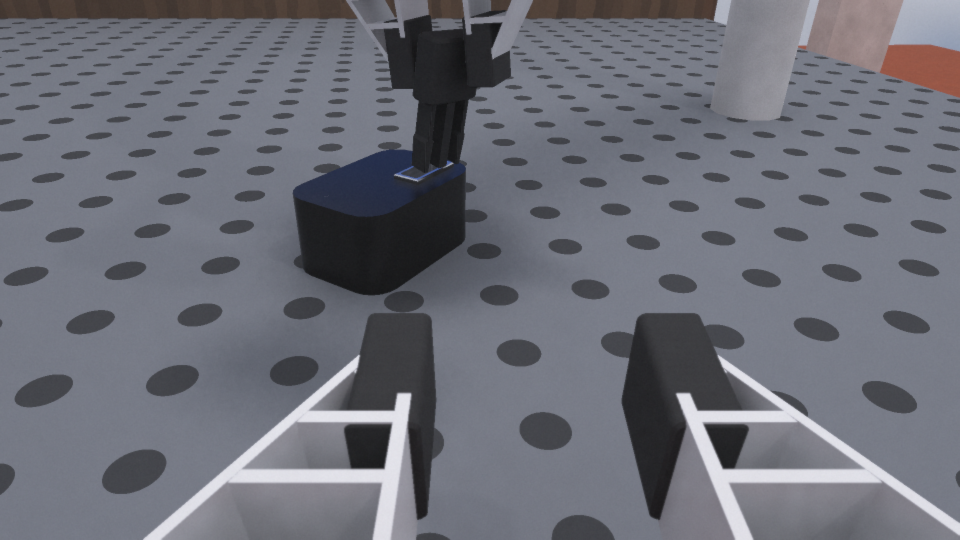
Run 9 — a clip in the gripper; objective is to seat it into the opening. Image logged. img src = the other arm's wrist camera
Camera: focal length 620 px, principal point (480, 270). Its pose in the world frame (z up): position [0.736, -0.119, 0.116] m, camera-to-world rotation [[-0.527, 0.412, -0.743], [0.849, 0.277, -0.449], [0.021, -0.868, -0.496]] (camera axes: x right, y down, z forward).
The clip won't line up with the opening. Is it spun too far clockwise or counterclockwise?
It's spun 12° too far clockwise.
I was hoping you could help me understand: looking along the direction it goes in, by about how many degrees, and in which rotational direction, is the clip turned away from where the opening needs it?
12° clockwise
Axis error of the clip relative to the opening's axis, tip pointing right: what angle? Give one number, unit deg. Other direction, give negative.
-8
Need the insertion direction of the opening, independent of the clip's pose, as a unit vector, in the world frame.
[0.00, 0.00, -1.00]
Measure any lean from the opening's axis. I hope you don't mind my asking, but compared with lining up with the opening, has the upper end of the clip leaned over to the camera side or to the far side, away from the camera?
Camera side
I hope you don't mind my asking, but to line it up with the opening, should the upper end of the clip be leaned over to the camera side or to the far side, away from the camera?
Far side
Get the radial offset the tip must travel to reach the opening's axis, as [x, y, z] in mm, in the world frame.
[0.0, -5.2, 0.0]
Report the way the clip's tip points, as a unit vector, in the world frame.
[0.01, -0.16, -0.99]
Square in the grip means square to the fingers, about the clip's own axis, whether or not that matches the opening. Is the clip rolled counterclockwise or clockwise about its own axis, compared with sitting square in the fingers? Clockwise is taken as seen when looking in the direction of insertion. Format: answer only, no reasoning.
Clockwise
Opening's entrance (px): (424, 168)
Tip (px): (435, 164)
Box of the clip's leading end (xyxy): [411, 155, 459, 173]
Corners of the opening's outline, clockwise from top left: (399, 173), (431, 158), (449, 162), (417, 178)
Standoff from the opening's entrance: 2.6 mm
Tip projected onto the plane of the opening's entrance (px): (435, 170)
